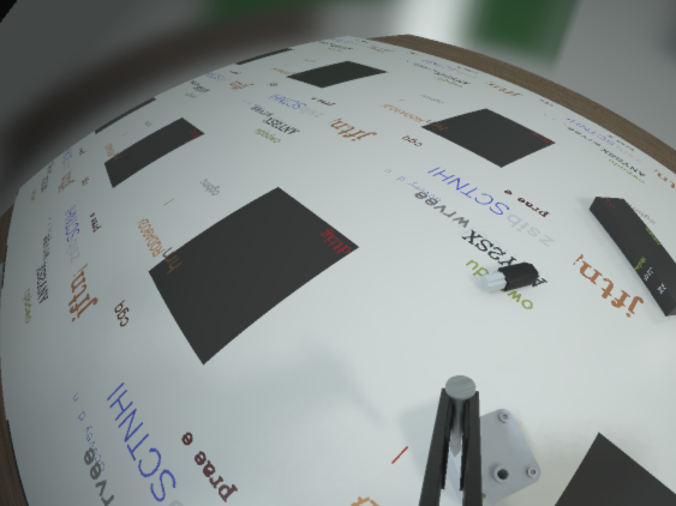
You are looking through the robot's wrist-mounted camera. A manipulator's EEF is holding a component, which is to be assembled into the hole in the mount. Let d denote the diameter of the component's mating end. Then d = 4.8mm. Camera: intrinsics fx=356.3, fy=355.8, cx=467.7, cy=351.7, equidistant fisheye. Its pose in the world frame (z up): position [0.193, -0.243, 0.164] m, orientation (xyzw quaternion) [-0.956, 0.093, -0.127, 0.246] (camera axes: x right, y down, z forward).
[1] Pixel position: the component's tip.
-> [454, 456]

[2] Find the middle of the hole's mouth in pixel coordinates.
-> [502, 474]

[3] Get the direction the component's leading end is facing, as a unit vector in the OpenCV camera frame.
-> [-0.07, 0.73, 0.68]

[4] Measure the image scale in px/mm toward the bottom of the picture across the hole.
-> 2.0

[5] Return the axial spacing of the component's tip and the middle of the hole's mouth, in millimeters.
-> 9

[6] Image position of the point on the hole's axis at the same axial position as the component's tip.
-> [508, 470]

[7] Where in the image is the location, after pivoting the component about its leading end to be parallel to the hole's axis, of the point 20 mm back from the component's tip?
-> [462, 445]

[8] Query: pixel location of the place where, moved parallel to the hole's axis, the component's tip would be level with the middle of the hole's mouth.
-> [451, 460]

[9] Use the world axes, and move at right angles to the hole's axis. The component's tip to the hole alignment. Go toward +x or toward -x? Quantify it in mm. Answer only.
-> 23 mm +x

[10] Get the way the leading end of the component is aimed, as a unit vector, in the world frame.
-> [0.05, -0.30, -0.95]

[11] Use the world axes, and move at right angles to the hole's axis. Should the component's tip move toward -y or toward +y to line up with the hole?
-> -y

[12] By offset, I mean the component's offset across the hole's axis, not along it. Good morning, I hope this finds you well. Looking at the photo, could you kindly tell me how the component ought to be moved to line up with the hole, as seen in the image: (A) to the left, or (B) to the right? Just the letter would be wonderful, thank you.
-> B

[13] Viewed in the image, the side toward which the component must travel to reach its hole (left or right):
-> Right

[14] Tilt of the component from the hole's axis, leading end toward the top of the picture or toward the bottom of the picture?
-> Down

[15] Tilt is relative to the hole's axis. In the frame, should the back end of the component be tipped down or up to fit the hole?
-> down

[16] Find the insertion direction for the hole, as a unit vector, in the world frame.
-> [0.00, 0.00, -1.00]

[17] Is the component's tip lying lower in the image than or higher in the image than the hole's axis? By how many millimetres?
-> 6 mm higher

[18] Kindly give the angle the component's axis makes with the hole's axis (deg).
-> 18
